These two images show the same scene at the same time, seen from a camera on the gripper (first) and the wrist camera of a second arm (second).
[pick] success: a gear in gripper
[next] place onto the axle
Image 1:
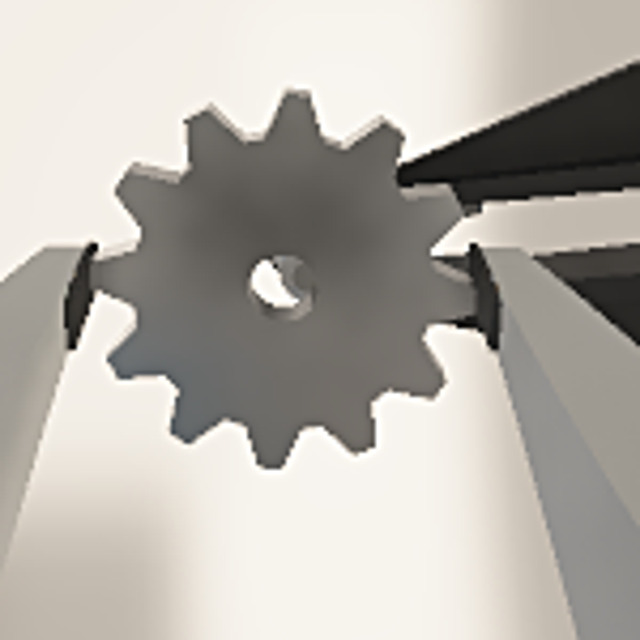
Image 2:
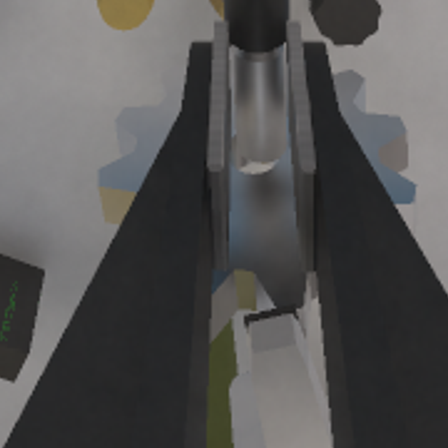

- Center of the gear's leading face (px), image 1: (283, 274)
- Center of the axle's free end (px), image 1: (308, 276)
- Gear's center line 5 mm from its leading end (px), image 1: (283, 283)
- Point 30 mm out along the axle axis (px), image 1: (328, 331)
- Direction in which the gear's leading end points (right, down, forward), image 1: [-0.01, -0.23, 0.97]
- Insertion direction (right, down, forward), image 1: [-0.07, -0.19, 0.98]
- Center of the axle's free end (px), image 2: (261, 152)
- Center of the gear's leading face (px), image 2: (253, 150)
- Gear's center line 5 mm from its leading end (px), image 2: (256, 174)
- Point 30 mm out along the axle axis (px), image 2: (267, 305)
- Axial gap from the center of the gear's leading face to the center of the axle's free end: 3 mm
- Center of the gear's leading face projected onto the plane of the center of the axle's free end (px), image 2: (253, 135)
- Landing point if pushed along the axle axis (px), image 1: (282, 270)

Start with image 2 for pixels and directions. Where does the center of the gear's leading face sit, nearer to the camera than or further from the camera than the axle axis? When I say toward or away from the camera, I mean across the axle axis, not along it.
Further

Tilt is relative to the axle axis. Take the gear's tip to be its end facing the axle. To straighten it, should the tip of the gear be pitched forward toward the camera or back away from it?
The tip should be pitched back away from the camera.

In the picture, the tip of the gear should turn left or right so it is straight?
right
